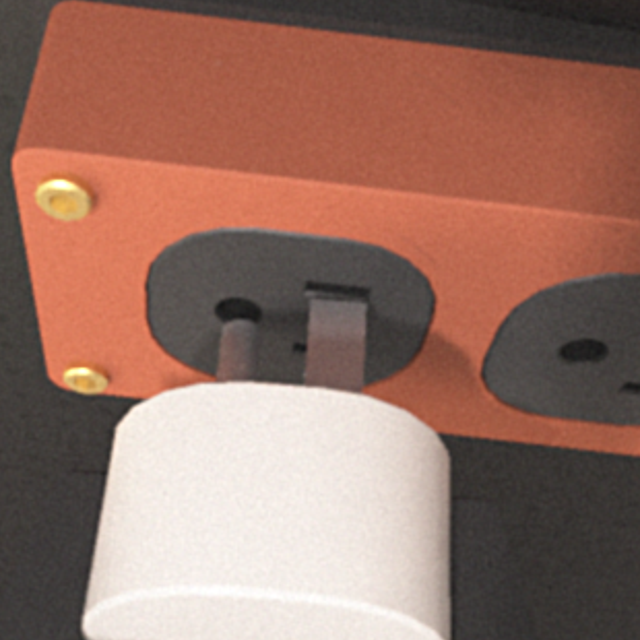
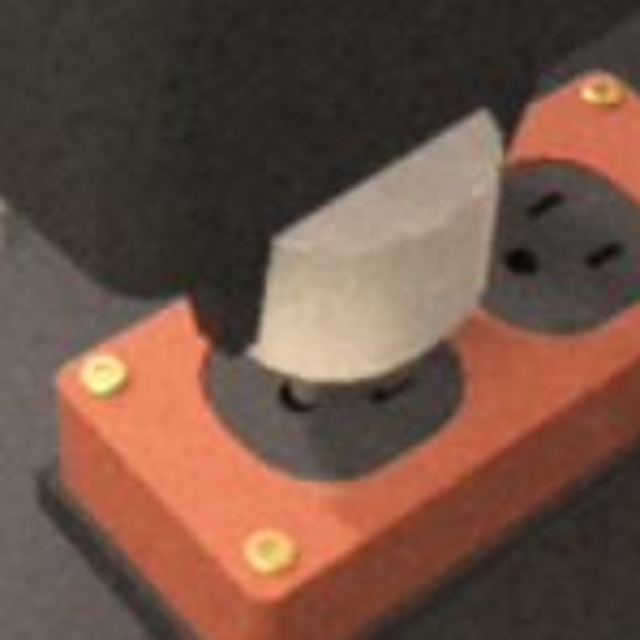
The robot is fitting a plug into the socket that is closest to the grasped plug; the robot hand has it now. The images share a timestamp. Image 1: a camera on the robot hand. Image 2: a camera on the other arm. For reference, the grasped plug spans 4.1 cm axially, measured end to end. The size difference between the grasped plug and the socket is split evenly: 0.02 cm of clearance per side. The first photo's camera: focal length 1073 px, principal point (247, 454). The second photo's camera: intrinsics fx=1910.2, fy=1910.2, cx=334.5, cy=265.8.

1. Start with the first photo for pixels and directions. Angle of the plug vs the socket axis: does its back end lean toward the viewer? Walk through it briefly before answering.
If it were straight, the plug would be seen about 55° from end-on
It's seen about 53° from end-on
Its back end leans 55 - 53 = 2° toward the viewer, so its tip points away from the viewer
Answer: Yes

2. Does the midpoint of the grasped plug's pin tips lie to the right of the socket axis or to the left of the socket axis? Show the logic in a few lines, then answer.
Tip at (291, 332), socket at (287, 318)
Gap along the axis ≈ 1.4 mm
Pushed straight in, it lands at (292, 322)
Its miss has a component of 5.5 px to the right
Scale that way ≈ 8.3 px/mm
Offset = 5.5 / 8.3 = 0.7 mm
Answer: Right
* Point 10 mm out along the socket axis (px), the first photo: (280, 389)
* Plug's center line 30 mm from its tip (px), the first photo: (272, 559)
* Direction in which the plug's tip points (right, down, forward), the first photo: [0.09, -0.86, 0.50]
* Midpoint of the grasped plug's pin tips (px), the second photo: (341, 370)
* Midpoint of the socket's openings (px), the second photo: (332, 375)
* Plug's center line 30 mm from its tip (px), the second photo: (352, 211)
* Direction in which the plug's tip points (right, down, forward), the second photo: [-0.04, 0.70, 0.71]
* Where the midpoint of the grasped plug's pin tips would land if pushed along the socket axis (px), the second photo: (340, 377)
